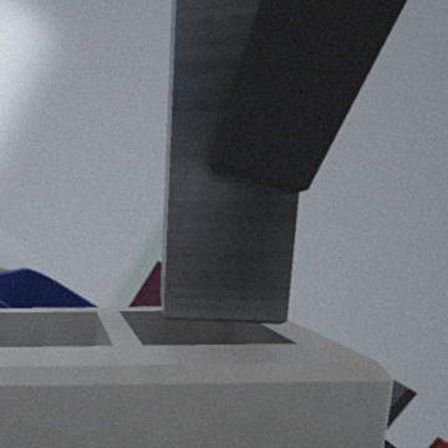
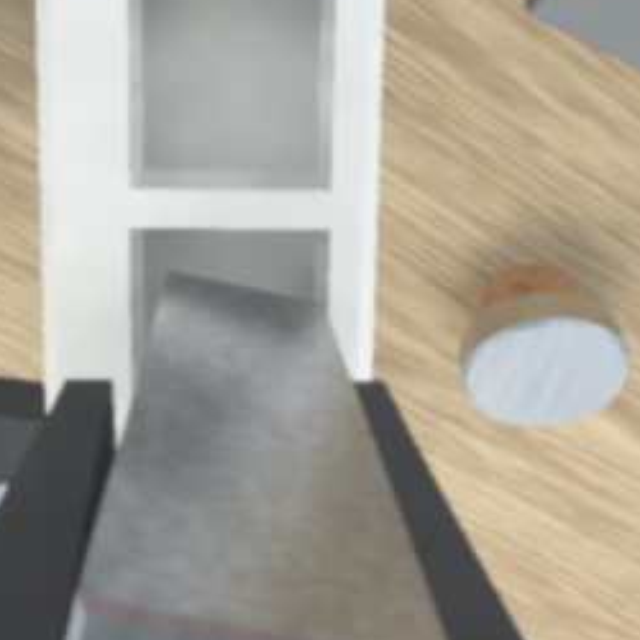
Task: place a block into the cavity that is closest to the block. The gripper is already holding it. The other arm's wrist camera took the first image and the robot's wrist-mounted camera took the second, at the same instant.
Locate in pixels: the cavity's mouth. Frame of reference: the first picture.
[195, 325]
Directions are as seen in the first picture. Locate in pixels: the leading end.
[215, 310]
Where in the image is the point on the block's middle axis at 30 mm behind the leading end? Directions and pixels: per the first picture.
[228, 93]
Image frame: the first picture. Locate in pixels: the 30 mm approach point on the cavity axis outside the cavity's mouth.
[207, 111]
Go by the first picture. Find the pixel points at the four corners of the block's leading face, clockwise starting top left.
[163, 299], [256, 302], [281, 324], [167, 319]
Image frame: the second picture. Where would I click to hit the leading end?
[229, 359]
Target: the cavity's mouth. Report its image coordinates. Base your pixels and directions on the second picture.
[229, 325]
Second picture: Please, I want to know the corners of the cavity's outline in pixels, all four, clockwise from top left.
[129, 227], [330, 229], [325, 420], [130, 419]
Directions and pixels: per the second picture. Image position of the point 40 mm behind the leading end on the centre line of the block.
[227, 591]
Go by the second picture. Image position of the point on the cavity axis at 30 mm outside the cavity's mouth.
[228, 452]
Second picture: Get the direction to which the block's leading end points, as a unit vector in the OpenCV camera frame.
[0.00, -0.16, 0.99]
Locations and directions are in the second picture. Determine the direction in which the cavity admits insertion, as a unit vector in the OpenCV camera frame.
[0.00, -0.16, 0.99]
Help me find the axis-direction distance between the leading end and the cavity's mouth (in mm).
2 mm
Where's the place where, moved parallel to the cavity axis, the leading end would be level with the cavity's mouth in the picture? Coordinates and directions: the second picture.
[229, 352]
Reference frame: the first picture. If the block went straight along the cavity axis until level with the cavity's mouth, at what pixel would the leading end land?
[214, 324]
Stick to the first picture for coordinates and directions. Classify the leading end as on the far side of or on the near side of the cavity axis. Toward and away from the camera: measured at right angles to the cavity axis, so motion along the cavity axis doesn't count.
Far side
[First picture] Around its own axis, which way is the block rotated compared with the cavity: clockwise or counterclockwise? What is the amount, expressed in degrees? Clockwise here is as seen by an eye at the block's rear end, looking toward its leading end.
Clockwise, 12°
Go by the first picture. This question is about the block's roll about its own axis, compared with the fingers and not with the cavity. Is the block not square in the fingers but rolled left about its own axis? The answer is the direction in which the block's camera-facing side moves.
Yes
